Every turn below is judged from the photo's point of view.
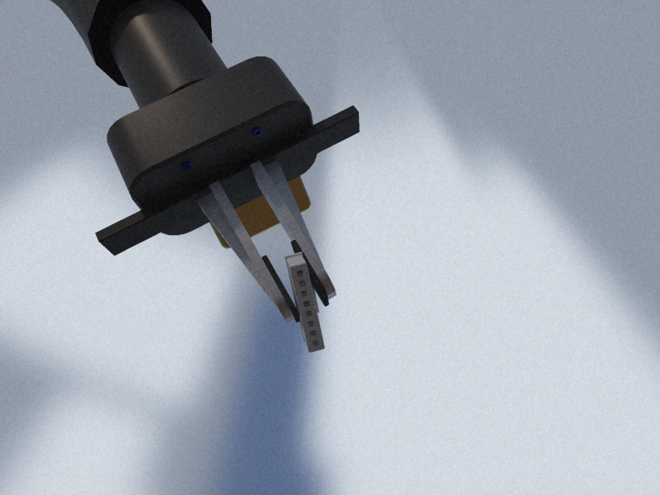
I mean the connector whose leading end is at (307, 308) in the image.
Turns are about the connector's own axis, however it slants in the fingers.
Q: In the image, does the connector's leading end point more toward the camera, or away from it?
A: toward

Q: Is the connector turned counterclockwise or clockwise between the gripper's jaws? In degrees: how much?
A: clockwise, 14 deg
